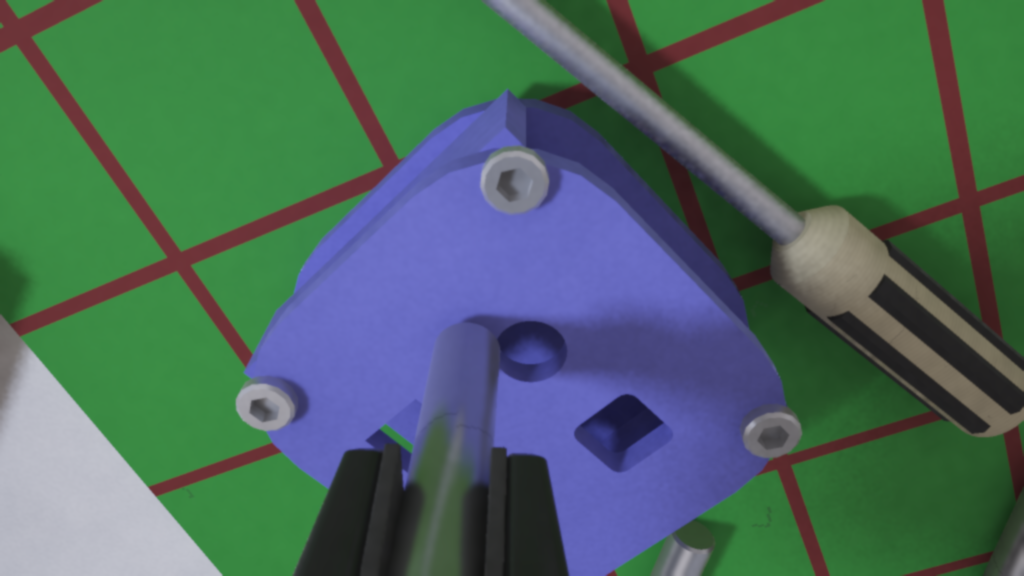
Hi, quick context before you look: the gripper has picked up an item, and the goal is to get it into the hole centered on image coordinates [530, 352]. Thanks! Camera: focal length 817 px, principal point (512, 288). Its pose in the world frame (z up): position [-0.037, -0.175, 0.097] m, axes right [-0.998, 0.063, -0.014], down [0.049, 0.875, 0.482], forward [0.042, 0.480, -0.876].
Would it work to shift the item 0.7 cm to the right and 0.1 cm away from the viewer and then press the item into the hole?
No. Swing the item's rear end 2 deg away from the viewer, pivoting on its leading end. Then make that move, and push it straight in.

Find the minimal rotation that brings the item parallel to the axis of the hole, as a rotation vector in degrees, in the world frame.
[-2, 0, 0]

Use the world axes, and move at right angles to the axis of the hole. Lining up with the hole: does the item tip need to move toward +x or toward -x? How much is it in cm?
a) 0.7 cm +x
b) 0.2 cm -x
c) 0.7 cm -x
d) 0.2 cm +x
c

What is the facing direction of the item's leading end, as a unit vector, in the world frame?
[0.00, 0.04, -1.00]

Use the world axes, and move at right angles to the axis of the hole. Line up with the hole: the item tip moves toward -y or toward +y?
+y
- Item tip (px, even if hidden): (467, 349)
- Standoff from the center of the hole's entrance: 0.2 cm
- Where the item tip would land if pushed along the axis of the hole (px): (468, 340)
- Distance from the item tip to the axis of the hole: 0.7 cm
